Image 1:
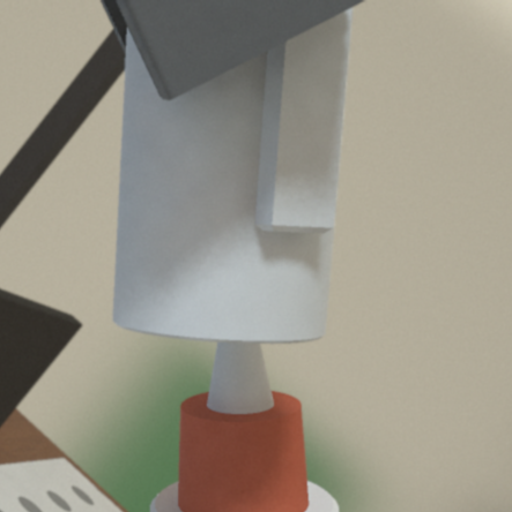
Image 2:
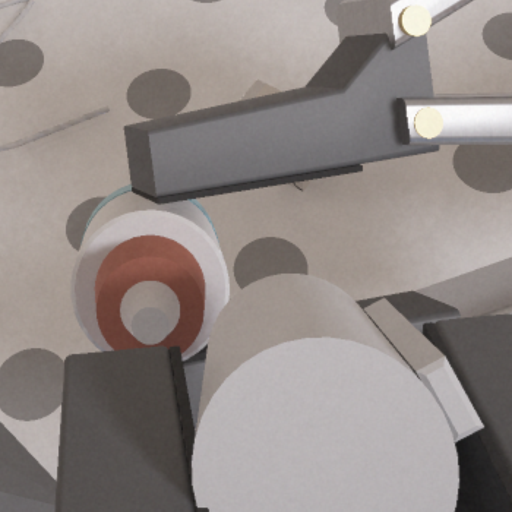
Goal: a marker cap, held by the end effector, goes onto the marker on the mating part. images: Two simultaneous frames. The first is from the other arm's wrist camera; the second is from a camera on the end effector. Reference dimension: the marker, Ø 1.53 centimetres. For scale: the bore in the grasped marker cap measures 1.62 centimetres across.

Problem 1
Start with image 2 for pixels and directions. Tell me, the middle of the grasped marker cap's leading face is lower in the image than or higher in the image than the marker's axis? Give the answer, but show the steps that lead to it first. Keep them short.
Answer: Leading end at (292, 359), marker at (150, 325)
Gap along the axis ≈ 4.5 mm
Pushed straight on, it lands at (287, 349)
Its miss has a component of 23.6 px down in the image
Scale that way ≈ 8.27 px/mm
Offset = 23.6 / 8.27 = 2.9 mm
Answer: Lower
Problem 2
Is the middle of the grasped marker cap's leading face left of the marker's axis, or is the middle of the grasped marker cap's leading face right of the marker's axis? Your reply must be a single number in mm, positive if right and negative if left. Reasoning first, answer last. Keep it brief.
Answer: Leading end at (292, 359), marker at (150, 325)
Gap along the axis ≈ 4.5 mm
Pushed straight on, it lands at (287, 349)
Its miss has a component of 137.7 px right
Scale that way ≈ 8.33 px/mm
Offset = 137.7 / 8.33 = 16.5 mm
Answer: 16.5
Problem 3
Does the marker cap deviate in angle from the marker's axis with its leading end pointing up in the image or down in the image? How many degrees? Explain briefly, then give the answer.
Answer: Leading end at (292, 359)
30 mm back along its center line: (309, 418)
If it were straight, that would be at (333, 451)
The difference has a component of 32.2 px up in the image
At about 10.96 px/mm, that's 32.2 / 10.96 = 2.9 mm
Its rear end leans asin(2.9 / 30) = 6° that way, so its leading end points down in the image
Answer: Down, 6°
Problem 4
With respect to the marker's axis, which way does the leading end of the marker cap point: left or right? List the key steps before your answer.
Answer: Leading end at (292, 359)
30 mm back along its center line: (309, 418)
If it were straight, that would be at (333, 451)
The difference has a component of 24.3 px left
At about 11.07 px/mm, that's 24.3 / 11.07 = 2.2 mm
Its rear end leans asin(2.2 / 30) = 4° that way, so its leading end points right
Answer: Right
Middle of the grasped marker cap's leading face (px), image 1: (217, 328)
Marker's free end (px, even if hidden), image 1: (238, 337)
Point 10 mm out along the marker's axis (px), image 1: (236, 248)
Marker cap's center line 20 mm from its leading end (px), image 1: (232, 111)
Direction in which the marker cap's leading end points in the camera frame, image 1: [-0.05, 0.99, 0.15]
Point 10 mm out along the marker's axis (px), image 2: (150, 347)
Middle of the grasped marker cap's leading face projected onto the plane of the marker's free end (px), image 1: (218, 373)
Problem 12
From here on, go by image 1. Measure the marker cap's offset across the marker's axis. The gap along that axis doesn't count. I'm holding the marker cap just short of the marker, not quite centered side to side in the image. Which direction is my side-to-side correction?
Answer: Rightward.
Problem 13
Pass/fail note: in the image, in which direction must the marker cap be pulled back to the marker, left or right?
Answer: Right
